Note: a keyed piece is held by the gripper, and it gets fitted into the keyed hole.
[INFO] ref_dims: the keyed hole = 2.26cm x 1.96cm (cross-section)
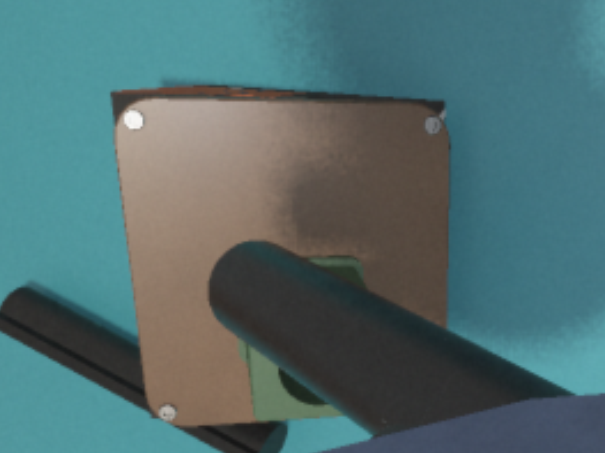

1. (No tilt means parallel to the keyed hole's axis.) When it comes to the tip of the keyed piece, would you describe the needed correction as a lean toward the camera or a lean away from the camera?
Away
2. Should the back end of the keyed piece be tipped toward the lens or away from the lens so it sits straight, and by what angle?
Toward the lens, 5°
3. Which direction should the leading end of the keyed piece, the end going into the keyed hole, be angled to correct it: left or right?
right
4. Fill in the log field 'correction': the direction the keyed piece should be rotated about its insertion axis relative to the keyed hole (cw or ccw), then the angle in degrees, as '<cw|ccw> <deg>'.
cw 2
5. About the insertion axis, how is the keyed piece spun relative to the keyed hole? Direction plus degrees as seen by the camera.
CCW 2°
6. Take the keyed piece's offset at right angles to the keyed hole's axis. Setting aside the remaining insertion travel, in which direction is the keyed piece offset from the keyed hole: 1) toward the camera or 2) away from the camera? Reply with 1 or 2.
1
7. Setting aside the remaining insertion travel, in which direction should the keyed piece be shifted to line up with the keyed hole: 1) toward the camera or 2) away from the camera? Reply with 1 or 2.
2
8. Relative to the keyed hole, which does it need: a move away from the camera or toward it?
away
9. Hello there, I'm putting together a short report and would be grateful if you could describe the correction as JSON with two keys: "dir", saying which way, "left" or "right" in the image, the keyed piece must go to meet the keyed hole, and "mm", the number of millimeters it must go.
{"dir": "right", "mm": 8}
